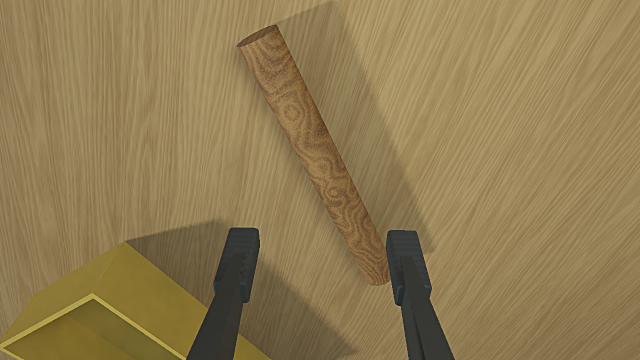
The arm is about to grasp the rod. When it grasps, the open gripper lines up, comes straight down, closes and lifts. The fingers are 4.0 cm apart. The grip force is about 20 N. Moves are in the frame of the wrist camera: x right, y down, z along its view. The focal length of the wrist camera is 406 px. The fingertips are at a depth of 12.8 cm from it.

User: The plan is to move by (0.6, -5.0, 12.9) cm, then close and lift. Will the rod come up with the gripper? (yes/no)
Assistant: no

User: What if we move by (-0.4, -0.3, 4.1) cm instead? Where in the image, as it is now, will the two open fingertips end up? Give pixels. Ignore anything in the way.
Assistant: (266, 214) and (361, 216)

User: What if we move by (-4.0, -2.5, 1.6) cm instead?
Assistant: (152, 160) and (264, 161)

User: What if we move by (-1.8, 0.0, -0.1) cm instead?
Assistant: (201, 237) and (328, 239)

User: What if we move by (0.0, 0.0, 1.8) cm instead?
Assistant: (267, 230) and (378, 231)
